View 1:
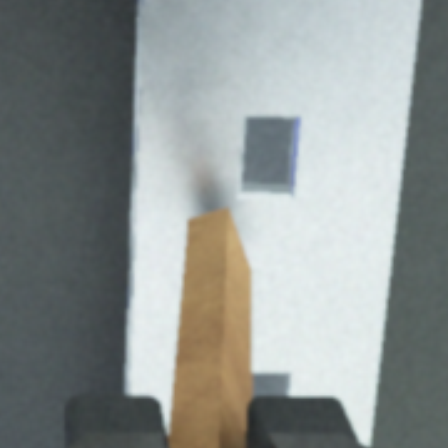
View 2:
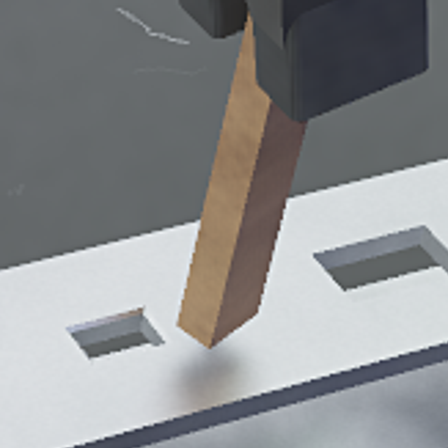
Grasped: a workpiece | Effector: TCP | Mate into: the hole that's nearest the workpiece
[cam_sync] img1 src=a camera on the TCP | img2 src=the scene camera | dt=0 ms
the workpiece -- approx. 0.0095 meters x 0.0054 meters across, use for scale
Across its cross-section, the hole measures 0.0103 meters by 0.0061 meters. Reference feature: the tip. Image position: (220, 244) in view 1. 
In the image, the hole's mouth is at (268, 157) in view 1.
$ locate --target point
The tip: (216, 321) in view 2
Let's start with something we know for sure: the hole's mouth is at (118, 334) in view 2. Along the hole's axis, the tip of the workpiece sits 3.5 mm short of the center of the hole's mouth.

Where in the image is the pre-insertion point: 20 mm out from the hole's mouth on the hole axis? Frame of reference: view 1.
(285, 232)
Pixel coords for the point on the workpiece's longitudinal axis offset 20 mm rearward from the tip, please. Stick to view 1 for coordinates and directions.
(216, 328)
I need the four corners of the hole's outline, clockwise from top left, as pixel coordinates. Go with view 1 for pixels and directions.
(246, 118), (296, 119), (290, 195), (240, 194)
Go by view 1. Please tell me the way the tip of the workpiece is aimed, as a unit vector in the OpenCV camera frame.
[0.11, -0.45, 0.89]
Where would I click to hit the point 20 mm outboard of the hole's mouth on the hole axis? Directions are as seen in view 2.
(135, 208)
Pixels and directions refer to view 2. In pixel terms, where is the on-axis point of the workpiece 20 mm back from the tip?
(246, 201)
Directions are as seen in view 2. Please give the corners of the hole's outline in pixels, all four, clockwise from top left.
(70, 329), (143, 310), (167, 340), (93, 359)
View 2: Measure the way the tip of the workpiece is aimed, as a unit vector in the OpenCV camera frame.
[-0.11, 0.75, 0.65]
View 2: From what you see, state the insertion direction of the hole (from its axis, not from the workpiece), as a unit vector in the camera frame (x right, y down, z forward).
[-0.06, 0.80, 0.59]
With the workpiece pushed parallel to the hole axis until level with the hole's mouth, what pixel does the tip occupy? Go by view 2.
(213, 342)
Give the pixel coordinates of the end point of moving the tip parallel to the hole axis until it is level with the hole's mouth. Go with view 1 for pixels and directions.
(218, 231)
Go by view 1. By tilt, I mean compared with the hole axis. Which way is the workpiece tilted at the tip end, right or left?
Right
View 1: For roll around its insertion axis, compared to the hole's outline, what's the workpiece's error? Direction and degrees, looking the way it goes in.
Counterclockwise 22°
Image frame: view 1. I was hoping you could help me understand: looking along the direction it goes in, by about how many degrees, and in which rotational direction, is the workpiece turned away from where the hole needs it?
22° counterclockwise
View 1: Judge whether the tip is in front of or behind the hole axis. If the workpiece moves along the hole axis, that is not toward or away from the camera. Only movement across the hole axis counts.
behind
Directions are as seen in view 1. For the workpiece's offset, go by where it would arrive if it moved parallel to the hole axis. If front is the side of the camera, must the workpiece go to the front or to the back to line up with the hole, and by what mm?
To the front, 8.9 mm.
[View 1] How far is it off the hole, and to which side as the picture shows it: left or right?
7.7 mm to the left
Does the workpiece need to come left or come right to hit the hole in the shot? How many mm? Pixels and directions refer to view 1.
Right, 7.7 mm
